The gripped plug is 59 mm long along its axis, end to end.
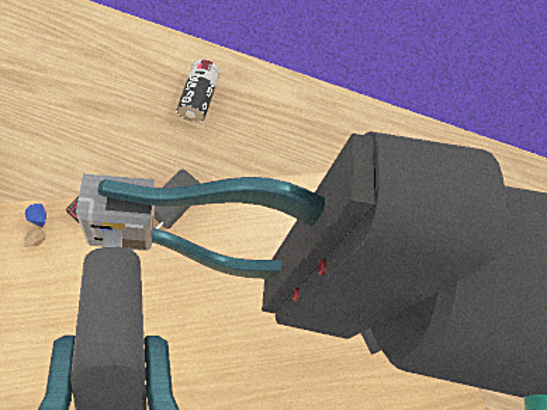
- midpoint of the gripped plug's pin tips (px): [114, 245]
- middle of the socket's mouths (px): [103, 233]
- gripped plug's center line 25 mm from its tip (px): [112, 297]
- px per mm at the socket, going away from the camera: 1.0
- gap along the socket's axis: 4 mm
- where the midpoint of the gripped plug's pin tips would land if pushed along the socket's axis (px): [115, 234]
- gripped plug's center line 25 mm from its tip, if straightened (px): [104, 316]

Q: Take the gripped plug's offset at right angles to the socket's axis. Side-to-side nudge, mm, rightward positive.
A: -5 mm

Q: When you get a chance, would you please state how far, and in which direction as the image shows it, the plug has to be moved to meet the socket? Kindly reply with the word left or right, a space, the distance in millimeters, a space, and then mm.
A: left 5 mm

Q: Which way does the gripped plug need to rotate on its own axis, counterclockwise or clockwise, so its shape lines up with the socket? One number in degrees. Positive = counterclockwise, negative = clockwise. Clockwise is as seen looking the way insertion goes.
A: -2

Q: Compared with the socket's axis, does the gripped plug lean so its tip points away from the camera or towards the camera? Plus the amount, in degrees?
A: 31 degrees away

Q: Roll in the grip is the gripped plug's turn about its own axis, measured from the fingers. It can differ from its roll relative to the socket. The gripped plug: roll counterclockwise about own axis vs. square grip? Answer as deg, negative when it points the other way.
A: +4

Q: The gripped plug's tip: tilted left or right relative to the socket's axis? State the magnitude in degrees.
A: 4 degrees left

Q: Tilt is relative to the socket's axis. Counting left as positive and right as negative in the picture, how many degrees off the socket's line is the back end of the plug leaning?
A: -4°
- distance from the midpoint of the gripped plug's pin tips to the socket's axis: 5 mm
